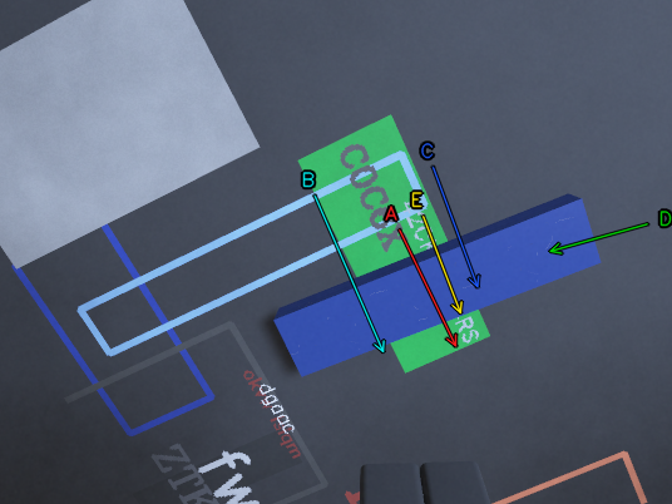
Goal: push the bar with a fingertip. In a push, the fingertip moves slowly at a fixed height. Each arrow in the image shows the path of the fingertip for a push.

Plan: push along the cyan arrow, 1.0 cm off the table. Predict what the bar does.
It slides, and turns counterclockwise by about 30° (seen from above).
